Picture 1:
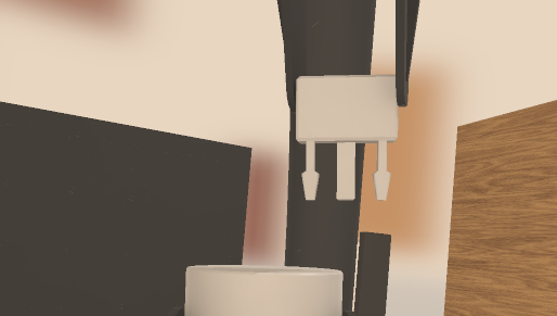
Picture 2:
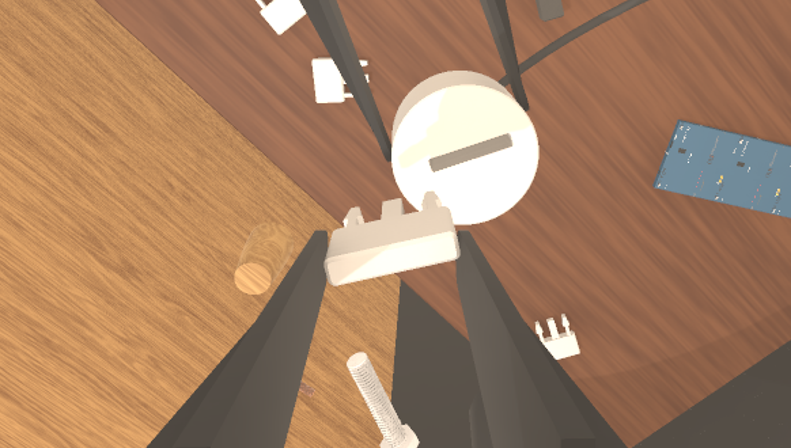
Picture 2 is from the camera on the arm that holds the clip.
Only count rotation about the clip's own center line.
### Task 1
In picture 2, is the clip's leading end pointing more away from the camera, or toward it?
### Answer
away
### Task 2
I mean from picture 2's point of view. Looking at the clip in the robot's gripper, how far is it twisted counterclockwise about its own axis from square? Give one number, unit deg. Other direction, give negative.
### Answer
13
